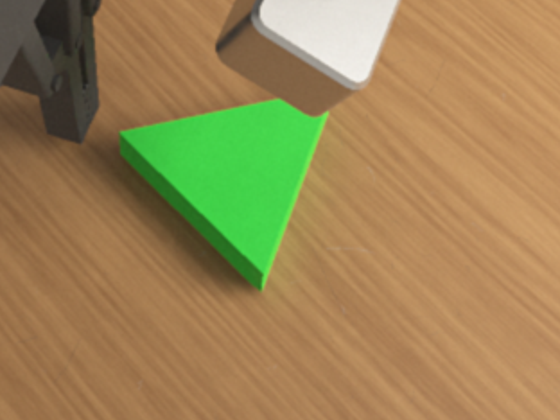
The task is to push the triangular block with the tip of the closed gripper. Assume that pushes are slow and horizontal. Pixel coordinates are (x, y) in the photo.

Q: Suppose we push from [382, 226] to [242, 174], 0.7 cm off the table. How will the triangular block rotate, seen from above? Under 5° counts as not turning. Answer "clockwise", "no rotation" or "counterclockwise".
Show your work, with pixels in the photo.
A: In the photo, it goes mostly left.
The center of mass is at [237, 172].
The push's line passes through the center of mass.
Pushing left, through the center of mass, slides it with almost no turn.
Answer: no rotation
